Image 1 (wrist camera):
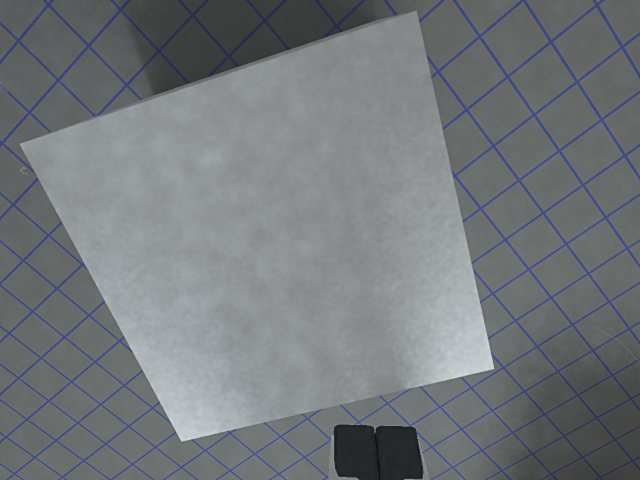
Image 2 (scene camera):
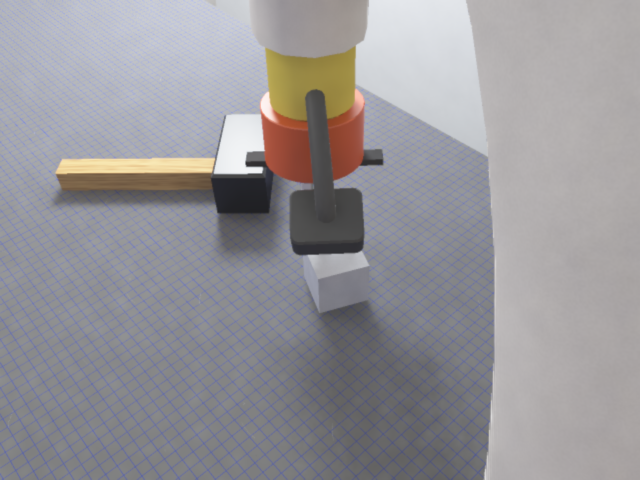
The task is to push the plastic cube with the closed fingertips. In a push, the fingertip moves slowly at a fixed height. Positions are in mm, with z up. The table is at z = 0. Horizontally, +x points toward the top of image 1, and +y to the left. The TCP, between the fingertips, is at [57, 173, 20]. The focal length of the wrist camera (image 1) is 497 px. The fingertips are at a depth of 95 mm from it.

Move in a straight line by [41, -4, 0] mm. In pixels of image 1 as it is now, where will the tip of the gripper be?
[407, 240]

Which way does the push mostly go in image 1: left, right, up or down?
up

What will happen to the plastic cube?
It slides, and turns counterclockwise by about 20° (seen from above).

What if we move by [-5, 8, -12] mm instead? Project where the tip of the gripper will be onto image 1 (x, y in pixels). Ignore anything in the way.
[333, 413]

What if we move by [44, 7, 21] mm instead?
[345, 288]
